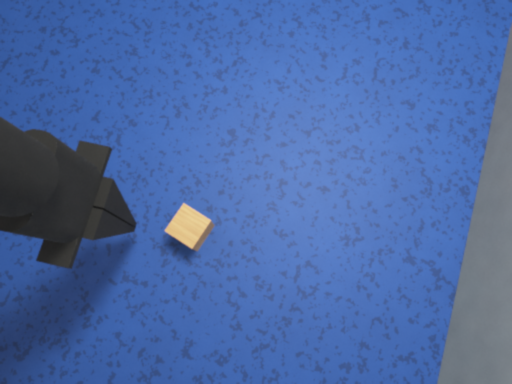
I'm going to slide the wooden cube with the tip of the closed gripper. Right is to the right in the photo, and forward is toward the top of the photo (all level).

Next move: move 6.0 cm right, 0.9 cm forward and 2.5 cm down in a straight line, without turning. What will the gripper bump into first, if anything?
The wooden cube
